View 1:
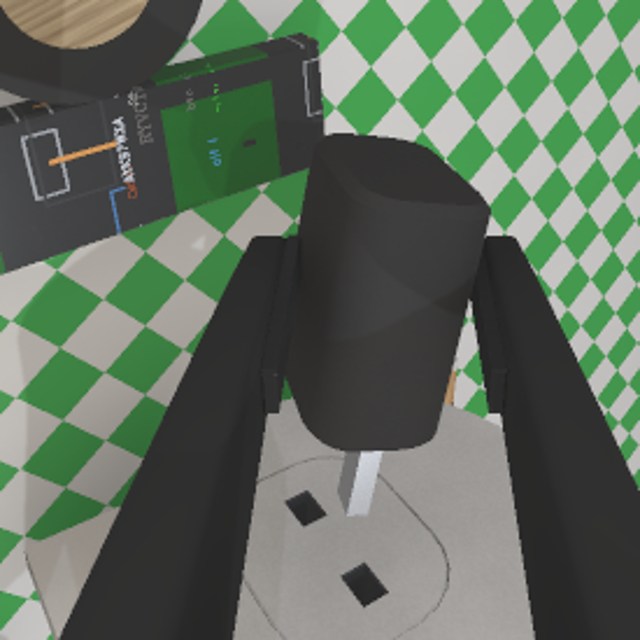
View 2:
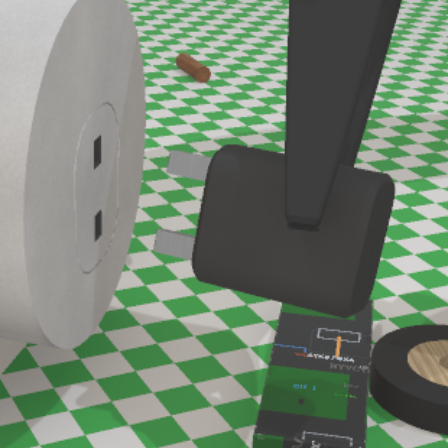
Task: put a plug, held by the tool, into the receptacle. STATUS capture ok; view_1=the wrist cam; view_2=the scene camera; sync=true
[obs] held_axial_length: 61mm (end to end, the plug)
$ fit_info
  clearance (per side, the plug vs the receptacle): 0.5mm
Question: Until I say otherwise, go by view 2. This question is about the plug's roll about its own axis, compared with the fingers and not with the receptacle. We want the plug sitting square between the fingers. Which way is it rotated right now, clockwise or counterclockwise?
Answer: Right now it's rotated counterclockwise, by 19°.
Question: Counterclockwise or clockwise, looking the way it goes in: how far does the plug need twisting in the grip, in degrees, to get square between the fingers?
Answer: clockwise, 19 degrees
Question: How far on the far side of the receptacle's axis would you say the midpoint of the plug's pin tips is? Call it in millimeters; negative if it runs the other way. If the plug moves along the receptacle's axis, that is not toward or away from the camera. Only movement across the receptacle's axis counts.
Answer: -0.2
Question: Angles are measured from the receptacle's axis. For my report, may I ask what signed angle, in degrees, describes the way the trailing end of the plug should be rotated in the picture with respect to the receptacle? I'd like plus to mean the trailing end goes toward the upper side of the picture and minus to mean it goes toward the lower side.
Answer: +4°
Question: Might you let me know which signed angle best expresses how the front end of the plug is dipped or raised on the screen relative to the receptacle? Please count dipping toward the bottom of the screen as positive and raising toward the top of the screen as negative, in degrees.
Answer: -4°
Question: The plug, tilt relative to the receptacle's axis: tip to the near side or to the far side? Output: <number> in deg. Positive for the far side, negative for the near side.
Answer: 10
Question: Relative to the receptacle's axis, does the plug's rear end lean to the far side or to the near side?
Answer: Near side
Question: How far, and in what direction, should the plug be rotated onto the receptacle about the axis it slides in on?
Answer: 17 degrees counterclockwise
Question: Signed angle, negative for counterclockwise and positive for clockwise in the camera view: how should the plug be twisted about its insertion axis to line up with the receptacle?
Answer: -17°
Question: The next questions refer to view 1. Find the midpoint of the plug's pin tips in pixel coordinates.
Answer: (335, 464)
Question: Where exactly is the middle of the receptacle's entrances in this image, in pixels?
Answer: (333, 544)
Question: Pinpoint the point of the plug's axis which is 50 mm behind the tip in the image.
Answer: (387, 225)
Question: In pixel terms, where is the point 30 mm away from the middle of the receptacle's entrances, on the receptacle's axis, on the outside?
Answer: (336, 425)
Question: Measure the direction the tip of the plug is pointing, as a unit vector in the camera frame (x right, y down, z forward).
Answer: [-0.20, 0.95, 0.26]
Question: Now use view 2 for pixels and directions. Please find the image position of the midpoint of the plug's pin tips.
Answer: (163, 200)
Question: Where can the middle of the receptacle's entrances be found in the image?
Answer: (97, 189)
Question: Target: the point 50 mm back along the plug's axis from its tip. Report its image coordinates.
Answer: (331, 239)
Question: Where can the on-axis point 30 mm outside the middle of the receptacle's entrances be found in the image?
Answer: (199, 203)
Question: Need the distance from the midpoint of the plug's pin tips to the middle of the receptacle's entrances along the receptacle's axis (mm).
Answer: 19.8 mm
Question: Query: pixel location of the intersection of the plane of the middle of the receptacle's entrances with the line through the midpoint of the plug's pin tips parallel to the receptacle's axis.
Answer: (97, 191)
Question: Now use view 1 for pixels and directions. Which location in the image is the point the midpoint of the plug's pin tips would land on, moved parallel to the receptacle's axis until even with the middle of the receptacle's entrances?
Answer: (333, 541)
